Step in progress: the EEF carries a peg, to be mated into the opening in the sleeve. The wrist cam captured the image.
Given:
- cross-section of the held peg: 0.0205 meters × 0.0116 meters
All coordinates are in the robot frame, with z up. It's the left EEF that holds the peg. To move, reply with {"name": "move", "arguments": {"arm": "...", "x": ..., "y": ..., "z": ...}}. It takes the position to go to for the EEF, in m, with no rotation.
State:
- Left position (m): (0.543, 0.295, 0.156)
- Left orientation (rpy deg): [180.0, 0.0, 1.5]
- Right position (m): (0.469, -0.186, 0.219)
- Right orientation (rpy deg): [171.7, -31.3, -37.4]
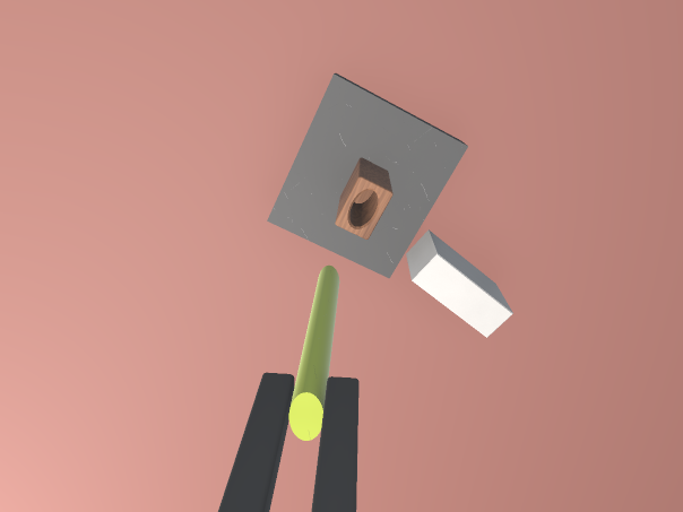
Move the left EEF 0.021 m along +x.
{"name": "move", "arguments": {"arm": "left", "x": 0.564, "y": 0.295, "z": 0.156}}
